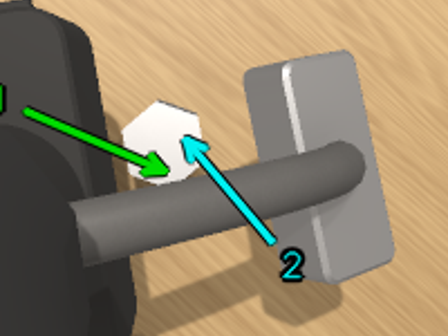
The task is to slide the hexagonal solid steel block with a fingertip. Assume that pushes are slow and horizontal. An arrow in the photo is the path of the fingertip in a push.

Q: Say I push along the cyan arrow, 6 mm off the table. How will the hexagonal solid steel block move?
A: It slides, and turns counterclockwise by about 35° (seen from above).
